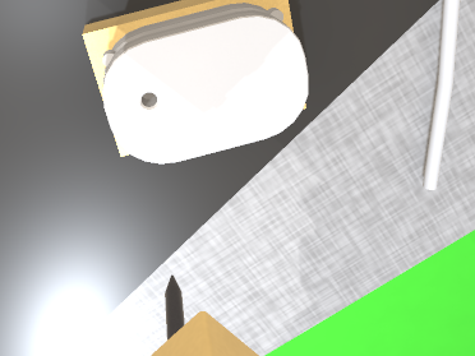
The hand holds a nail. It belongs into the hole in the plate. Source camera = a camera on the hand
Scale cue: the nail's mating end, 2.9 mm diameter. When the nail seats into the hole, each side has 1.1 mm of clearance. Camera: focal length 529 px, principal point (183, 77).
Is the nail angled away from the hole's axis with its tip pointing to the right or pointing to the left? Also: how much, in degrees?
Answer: Right, 2.2°

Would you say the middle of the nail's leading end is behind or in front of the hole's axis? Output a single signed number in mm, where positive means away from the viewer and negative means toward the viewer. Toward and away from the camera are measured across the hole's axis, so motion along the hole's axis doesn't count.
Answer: -0.6
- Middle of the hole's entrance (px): (149, 100)
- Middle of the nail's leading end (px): (172, 275)
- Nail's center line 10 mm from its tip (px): (175, 318)
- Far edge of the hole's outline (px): (150, 107)
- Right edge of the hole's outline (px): (157, 99)
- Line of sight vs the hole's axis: 22.1°
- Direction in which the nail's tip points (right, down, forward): [-0.07, -0.34, 0.94]
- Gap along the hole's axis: 85.7 mm
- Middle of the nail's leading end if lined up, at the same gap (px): (170, 278)
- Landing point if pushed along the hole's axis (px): (150, 98)
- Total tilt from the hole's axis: 2.3°
